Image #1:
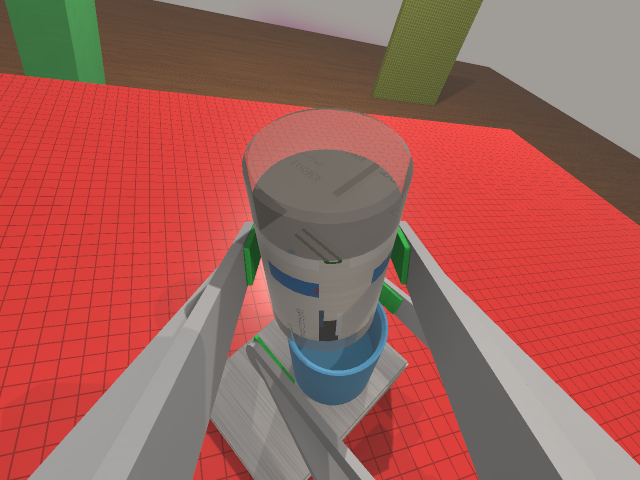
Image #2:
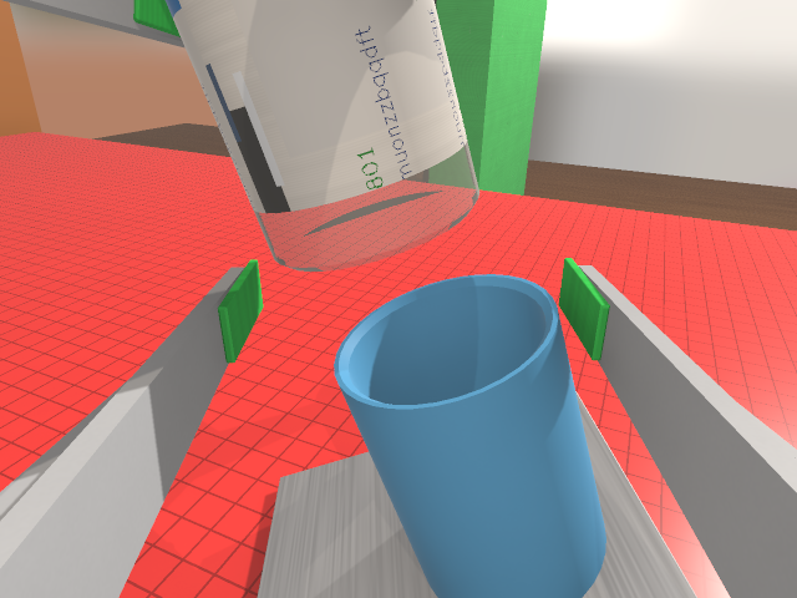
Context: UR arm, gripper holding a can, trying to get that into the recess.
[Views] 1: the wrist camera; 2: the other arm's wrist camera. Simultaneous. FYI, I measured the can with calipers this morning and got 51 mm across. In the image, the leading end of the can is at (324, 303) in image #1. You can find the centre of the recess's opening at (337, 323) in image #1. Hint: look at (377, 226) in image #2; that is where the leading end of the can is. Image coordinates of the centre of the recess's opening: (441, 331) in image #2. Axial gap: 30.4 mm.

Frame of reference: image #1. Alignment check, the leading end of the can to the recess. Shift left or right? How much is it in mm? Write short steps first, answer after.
Leading end at (324, 303), recess at (337, 323)
Gap along the axis ≈ 30.4 mm
Pushed straight in, it lands at (323, 326)
Its miss has a component of 13.6 px left
Scale that way ≈ 1.74 px/mm
Offset = 13.6 / 1.74 = 7.8 mm
Answer: 7.8 mm right

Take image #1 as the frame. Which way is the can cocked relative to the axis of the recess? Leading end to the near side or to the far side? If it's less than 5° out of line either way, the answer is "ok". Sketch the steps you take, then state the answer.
If it were straight, the can would be seen about 25° from end-on
It's seen about 27° from end-on
Its rear end leans 27 - 25 = 2° to the far side, so its leading end points to the near side
Answer: ok

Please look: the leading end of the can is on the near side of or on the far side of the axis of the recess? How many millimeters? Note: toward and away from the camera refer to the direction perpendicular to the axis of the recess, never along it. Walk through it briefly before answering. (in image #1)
Image #1: leading end at (324, 303), recess at (337, 323)
Image #2: leading end at (377, 226), recess at (441, 331)
Let g be the gap along the axis, d the offset away from image #1's camera, and s the offset to the right in image #1
s ≈ -7.8 mm
In image #1 it looks 8.9 mm out along the axis: 0.38 g + 0.93 d + 0.04 s = 8.9
In image #2 it looks 28.5 mm out along the axis: 0.86 g + 0.31 d - 0.4 s = 28.5
Solving: g = 30.4 mm, d = -2.5 mm
Answer: 2.5 mm to the near side

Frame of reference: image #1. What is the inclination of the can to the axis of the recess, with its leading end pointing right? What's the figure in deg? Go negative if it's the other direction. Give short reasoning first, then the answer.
Leading end at (324, 303)
50 mm back along its center line: (325, 244)
If it were straight, that would be at (326, 248)
The difference has a component of 1.3 px left
At about 2.54 px/mm, that's 1.3 / 2.54 = 0.5 mm
Its rear end leans asin(0.5 / 50) = 1° that way, so its leading end points right
Answer: 1
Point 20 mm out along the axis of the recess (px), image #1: (338, 308)
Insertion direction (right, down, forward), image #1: [-0.01, 0.57, 0.82]
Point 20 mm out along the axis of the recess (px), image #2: (418, 262)
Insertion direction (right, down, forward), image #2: [0.30, 0.85, 0.43]
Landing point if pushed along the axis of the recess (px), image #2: (414, 330)

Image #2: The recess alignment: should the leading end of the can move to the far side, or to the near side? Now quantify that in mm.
4.8 mm to the near side

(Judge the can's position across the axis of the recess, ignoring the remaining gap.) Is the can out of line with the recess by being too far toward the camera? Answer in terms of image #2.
No
